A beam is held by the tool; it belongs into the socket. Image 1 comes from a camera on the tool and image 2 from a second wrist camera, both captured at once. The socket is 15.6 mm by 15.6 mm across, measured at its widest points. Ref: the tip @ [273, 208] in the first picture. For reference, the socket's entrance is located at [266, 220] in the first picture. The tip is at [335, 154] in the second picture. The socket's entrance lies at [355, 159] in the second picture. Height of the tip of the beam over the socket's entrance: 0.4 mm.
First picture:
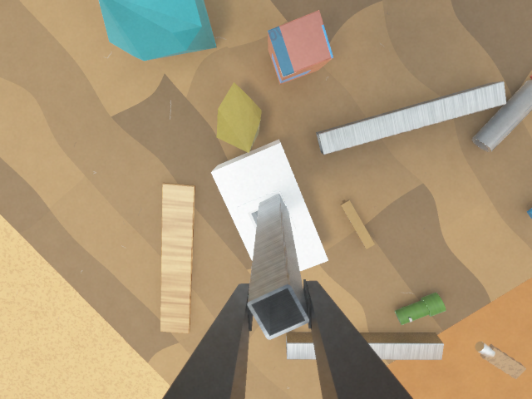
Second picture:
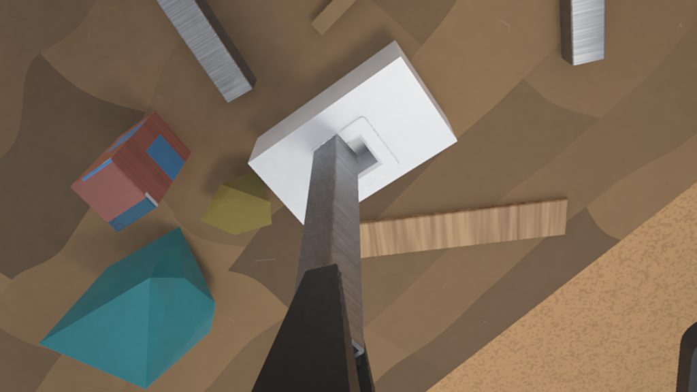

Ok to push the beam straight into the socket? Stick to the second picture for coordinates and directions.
No. Roll the beam 4° clockwise, as seen from its back end. Move the beam 9.2 mm right and 2.7 mm to the far side. Then slide it straight in.

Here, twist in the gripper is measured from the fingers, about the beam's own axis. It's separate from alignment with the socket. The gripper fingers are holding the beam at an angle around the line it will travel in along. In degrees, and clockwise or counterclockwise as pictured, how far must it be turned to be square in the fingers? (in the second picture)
24 degrees, clockwise
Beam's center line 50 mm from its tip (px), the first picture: [275, 234]
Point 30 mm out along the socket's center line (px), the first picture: [266, 235]
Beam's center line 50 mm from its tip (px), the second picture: [332, 209]
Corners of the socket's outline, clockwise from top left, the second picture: [331, 156], [359, 137], [378, 163], [351, 180]
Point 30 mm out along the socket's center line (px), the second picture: [356, 190]
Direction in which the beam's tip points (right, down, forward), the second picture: [0.00, -0.49, 0.87]
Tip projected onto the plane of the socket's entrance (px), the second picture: [335, 154]
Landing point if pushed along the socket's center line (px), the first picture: [273, 207]

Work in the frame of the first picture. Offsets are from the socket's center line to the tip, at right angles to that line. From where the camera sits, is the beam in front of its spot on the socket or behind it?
in front

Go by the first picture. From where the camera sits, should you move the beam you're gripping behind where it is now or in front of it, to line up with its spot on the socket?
Behind
